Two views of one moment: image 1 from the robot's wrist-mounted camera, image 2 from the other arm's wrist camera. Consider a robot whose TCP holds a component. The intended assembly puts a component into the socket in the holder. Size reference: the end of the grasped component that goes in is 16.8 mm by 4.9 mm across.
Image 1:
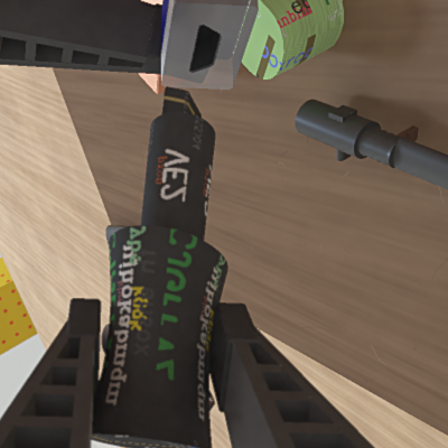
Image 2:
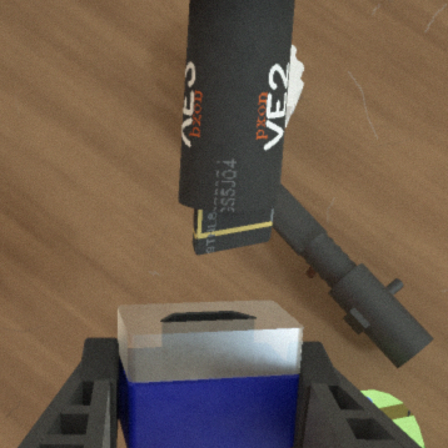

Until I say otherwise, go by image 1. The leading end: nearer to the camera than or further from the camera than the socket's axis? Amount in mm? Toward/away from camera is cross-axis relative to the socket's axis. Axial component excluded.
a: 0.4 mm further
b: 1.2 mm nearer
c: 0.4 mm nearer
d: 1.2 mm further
d
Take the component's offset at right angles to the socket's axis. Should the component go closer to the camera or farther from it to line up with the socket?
Closer
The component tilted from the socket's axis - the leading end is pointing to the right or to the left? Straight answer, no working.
Right
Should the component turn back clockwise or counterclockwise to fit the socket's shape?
clockwise
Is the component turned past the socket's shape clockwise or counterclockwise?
counterclockwise
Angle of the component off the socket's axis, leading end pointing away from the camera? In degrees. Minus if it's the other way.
1
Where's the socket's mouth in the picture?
(205, 50)
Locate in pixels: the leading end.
(186, 104)
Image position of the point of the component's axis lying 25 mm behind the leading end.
(176, 198)
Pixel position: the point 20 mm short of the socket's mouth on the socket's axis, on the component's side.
(206, 123)
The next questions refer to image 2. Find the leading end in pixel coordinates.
(225, 244)
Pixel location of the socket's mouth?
(206, 316)
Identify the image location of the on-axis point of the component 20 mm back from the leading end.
(233, 123)
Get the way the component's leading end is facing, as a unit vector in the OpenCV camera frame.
[-0.02, 0.90, 0.44]
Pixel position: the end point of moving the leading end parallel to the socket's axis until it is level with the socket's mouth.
(222, 322)
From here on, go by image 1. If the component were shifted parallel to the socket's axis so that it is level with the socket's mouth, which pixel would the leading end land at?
(185, 54)
